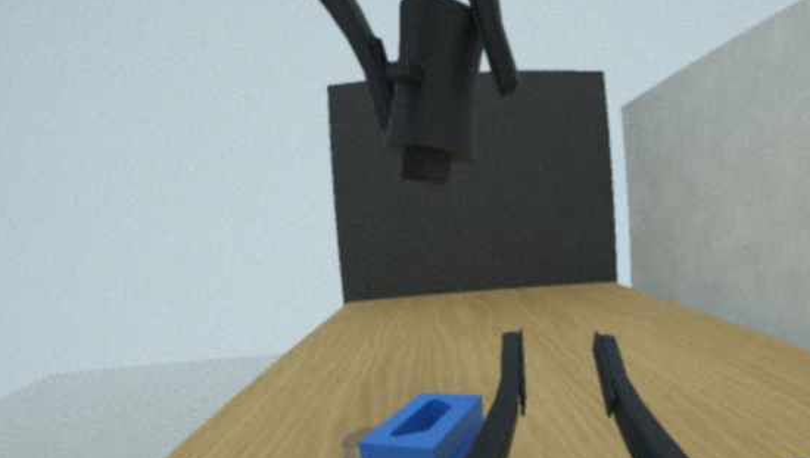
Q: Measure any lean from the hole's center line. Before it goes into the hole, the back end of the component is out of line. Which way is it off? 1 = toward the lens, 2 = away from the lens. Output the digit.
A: 1
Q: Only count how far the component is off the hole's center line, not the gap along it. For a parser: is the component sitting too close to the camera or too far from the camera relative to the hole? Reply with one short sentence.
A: It is too far from the camera.
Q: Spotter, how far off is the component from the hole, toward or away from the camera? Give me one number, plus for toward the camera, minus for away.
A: -14.1 mm
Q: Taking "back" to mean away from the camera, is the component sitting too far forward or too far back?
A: too far back
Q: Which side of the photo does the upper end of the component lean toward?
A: The right.
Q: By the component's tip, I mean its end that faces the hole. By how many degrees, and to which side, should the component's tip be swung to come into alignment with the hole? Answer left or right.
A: 9 degrees, right
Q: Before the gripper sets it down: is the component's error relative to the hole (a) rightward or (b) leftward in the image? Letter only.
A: a
